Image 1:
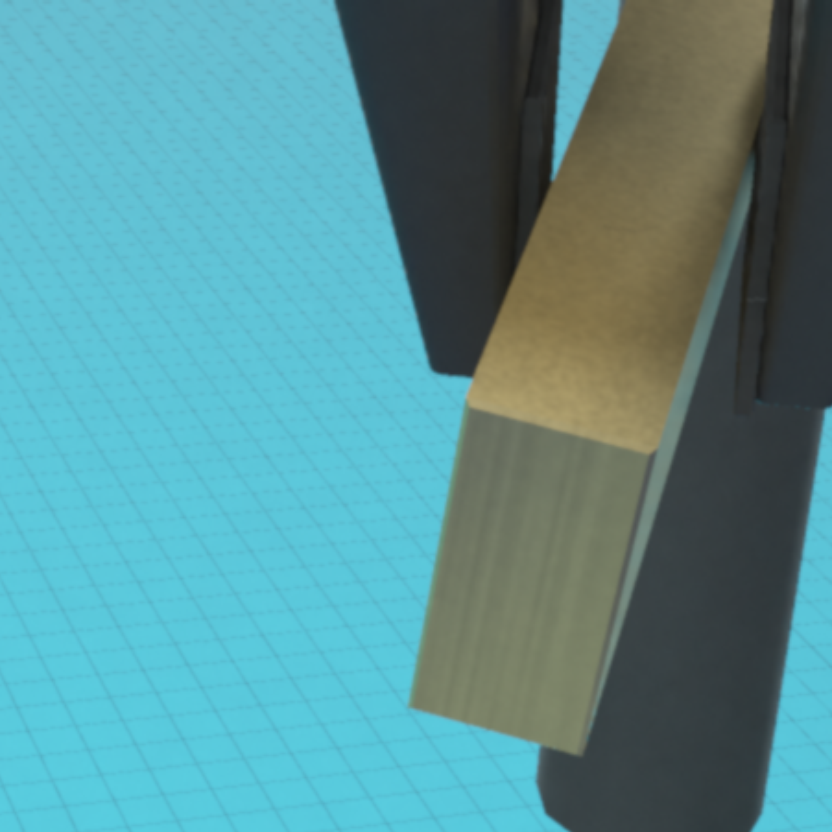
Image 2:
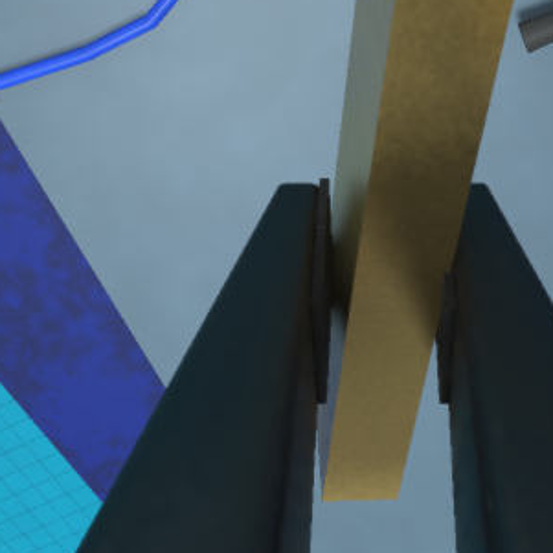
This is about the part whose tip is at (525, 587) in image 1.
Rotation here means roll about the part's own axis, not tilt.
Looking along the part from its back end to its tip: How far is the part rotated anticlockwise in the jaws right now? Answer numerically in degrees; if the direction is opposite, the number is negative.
7

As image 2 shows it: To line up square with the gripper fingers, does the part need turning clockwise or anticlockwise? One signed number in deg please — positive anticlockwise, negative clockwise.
-7

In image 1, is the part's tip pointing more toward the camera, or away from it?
toward

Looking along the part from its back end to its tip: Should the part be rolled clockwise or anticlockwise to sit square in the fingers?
clockwise
